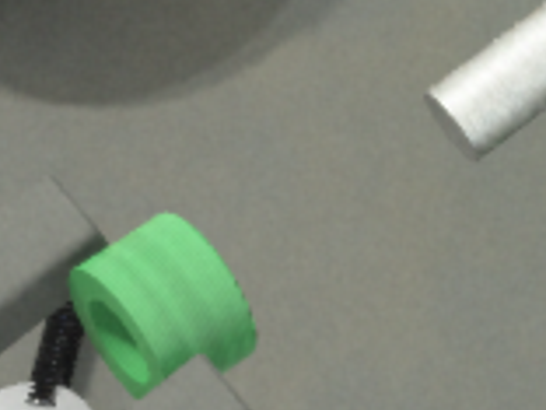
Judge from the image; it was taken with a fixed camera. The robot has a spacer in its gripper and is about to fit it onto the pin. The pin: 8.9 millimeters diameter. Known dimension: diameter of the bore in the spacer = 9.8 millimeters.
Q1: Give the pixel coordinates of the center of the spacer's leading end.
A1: (208, 283)
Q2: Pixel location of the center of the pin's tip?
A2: (450, 127)
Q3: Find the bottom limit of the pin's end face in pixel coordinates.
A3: (476, 162)
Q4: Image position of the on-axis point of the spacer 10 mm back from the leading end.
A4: (125, 336)
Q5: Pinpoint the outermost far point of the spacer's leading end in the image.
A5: (187, 297)
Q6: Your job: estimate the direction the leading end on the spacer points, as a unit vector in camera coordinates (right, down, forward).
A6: [0.73, -0.48, 0.49]
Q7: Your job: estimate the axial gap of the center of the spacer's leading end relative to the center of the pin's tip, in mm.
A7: 29 mm
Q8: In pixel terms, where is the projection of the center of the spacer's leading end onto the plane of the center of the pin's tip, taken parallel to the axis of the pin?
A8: (434, 112)
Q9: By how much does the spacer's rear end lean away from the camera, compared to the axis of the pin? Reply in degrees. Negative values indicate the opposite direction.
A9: -10
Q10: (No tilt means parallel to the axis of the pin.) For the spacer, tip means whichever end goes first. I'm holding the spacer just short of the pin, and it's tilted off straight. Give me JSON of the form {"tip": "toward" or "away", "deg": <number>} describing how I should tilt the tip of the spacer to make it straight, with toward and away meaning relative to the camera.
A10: {"tip": "toward", "deg": 10}
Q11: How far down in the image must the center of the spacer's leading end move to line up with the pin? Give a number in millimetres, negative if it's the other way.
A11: 2
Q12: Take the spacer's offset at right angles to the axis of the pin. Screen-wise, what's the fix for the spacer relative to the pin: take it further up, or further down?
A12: Take it further down on the screen.
